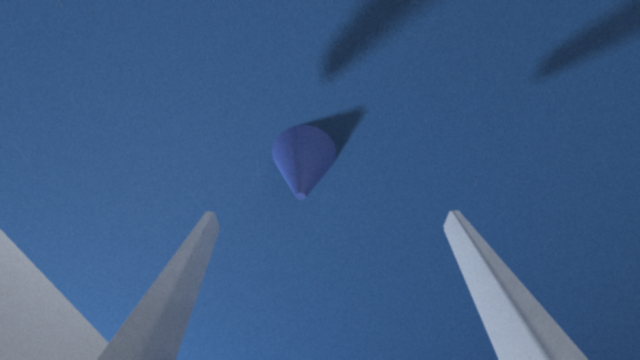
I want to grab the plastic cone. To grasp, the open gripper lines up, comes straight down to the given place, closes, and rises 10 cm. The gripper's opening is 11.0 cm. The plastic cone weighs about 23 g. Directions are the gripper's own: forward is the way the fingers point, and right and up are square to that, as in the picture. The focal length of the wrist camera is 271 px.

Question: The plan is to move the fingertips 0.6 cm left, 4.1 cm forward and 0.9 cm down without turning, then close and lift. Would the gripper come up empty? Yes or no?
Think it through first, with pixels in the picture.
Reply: Open fingertips: [230, 182] and [407, 181]
Their height above the table: 2.8 cm
Way in: clear.
The fingers overlap it by 1.7 cm from their tips.
Width at the pads: 1.9 cm
Once gripped, the pads press on it about 25° from head-on.
Weight: about 23 g
Center of mass: [303, 164], 0.2 cm horizontally from the middle of where it's gripped
The pads can hold that.
Answer: No
